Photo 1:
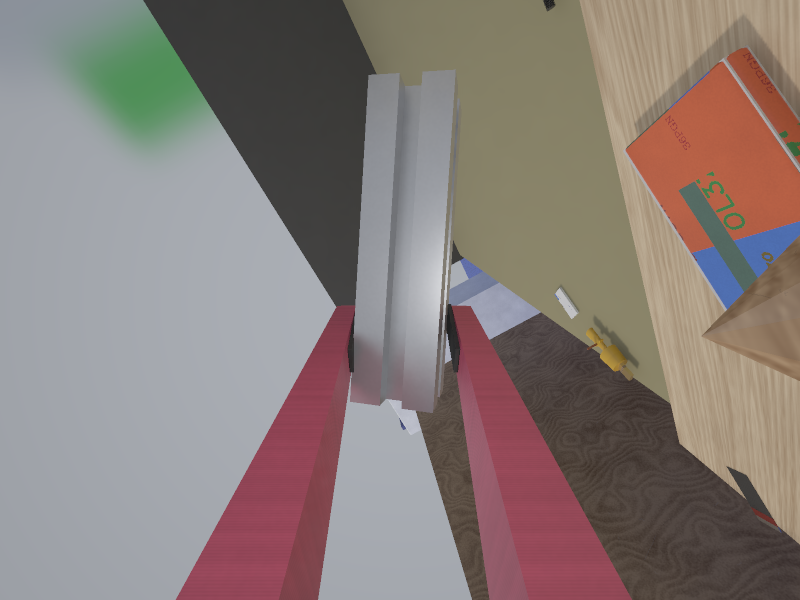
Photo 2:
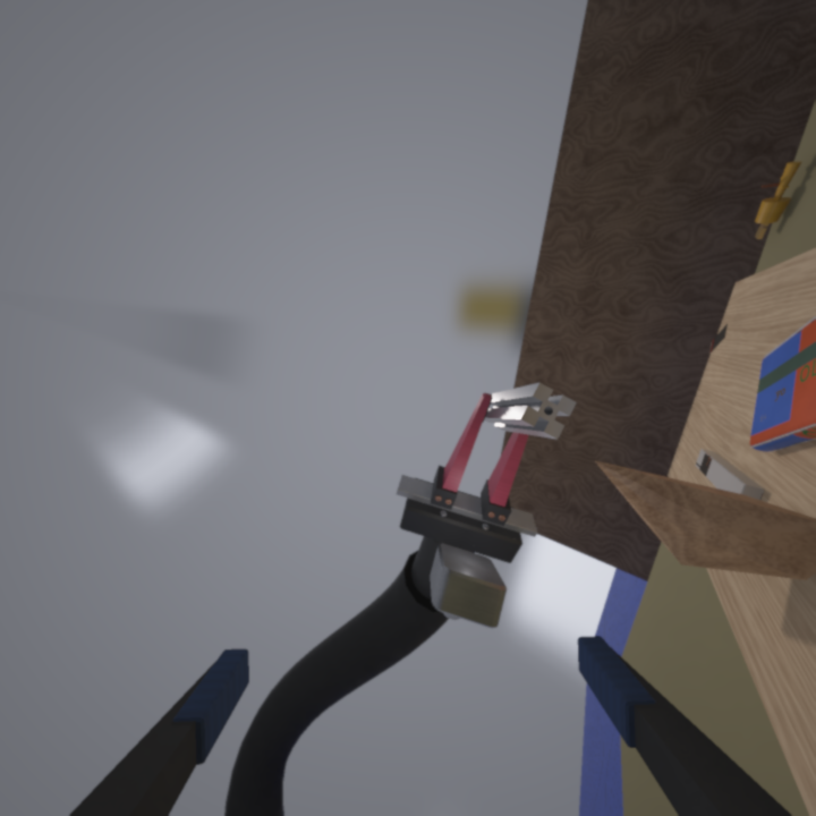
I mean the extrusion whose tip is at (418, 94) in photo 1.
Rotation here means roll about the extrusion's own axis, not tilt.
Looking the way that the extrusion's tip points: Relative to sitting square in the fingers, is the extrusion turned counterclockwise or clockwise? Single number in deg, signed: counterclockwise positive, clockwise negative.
12.5

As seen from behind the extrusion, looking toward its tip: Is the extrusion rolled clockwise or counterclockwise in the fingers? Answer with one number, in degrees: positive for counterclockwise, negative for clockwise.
12.5

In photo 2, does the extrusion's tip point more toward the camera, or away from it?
Toward

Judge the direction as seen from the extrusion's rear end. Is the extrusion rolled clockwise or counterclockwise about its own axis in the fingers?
Counterclockwise
